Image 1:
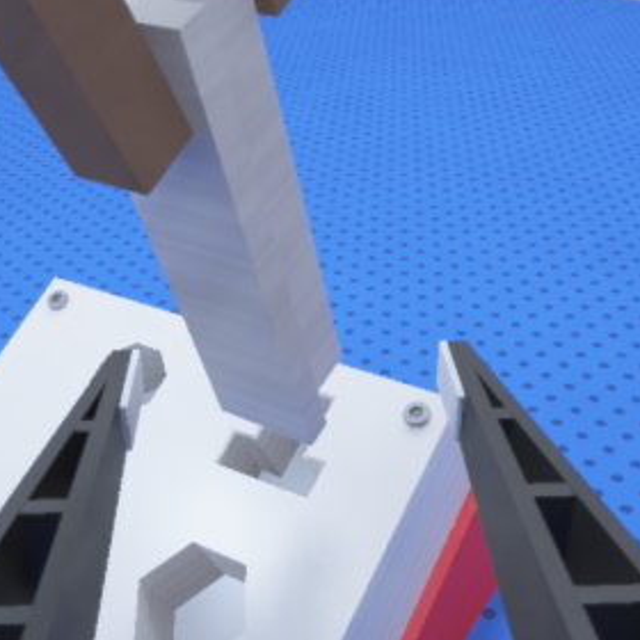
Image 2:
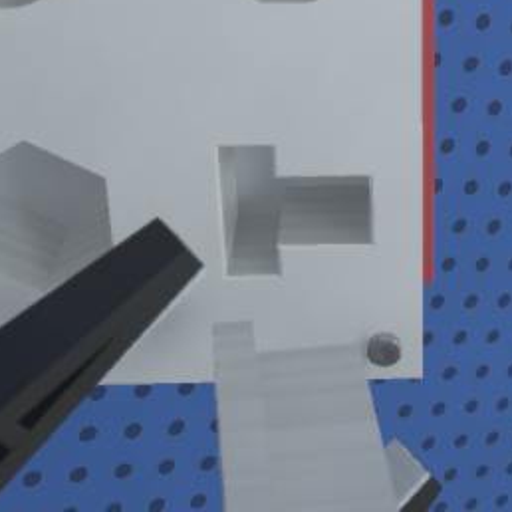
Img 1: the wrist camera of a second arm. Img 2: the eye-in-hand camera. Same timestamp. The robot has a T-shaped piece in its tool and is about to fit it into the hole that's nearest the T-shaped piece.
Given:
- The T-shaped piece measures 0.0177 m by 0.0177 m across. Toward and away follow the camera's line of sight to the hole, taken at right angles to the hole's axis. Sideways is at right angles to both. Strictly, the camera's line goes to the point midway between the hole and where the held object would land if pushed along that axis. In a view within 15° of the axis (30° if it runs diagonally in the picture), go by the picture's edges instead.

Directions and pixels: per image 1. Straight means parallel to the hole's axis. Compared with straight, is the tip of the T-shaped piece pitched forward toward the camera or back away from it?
The tip is pitched forward toward the camera.
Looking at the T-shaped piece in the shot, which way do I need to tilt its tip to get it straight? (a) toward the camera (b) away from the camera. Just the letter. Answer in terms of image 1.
b
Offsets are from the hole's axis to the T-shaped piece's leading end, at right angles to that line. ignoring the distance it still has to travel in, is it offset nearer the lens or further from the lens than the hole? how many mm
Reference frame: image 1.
nearer the lens, 8 mm
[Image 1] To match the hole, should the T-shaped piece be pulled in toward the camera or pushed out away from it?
Pushed out
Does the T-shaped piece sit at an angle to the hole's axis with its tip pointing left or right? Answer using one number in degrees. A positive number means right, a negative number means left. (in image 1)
-7.8
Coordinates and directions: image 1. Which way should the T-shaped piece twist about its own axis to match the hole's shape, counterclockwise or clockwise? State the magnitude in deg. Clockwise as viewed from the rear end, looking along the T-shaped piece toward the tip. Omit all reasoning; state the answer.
1.4° counterclockwise
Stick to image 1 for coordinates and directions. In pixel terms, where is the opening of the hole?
(285, 434)
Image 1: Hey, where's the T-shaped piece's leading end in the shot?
(294, 388)
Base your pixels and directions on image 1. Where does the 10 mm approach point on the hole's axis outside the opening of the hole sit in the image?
(268, 408)
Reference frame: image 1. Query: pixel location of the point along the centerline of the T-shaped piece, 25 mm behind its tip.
(260, 280)
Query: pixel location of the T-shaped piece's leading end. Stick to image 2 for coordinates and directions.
(287, 376)
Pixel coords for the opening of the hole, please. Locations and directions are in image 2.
(296, 213)
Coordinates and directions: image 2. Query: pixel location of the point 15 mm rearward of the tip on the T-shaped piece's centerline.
(299, 459)
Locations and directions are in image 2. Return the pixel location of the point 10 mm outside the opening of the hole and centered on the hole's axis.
(291, 252)
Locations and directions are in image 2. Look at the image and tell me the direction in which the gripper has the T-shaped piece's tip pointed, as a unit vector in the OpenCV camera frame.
[-0.18, -0.39, 0.90]
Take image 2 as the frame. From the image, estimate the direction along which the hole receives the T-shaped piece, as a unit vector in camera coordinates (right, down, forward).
[-0.03, -0.39, 0.92]
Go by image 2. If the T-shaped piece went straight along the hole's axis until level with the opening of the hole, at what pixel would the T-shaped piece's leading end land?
(297, 275)
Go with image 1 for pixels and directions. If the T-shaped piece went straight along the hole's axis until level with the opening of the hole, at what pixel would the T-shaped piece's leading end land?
(329, 451)
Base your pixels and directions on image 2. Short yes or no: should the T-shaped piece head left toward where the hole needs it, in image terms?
Yes
